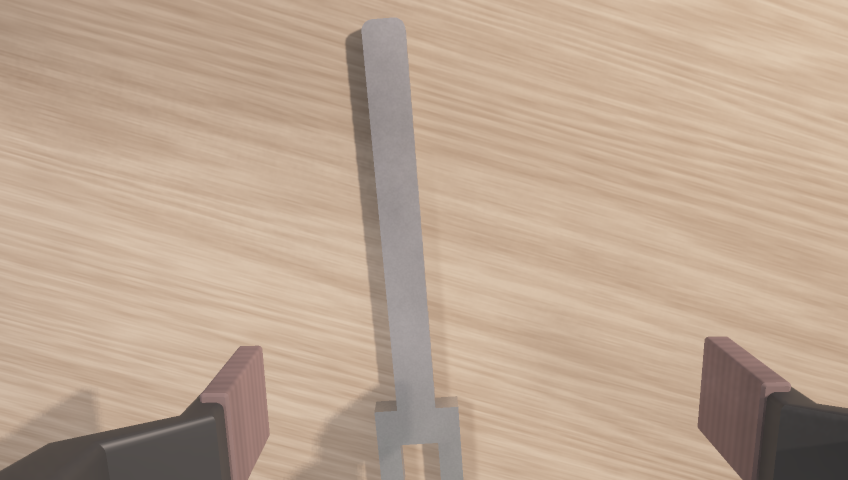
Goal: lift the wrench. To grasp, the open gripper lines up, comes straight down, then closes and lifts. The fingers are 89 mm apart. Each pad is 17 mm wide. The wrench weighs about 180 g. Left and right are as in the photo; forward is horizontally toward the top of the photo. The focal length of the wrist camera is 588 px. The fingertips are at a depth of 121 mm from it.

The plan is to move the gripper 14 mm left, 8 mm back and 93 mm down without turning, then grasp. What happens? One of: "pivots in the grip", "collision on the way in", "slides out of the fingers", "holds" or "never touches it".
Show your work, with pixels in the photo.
Open fingertips: (298, 294) and (544, 289)
Their height above the table: 4 mm
Way in: clear.
The fingers overlap it by 5 mm from their tips.
Width at the pads: 14 mm
Once gripped, the pads press on it head-on.
Weight: about 180 g
Center of mass: (406, 291), 0 mm horizontally from the middle of where it's gripped
The pads can hold that.
Answer: holds
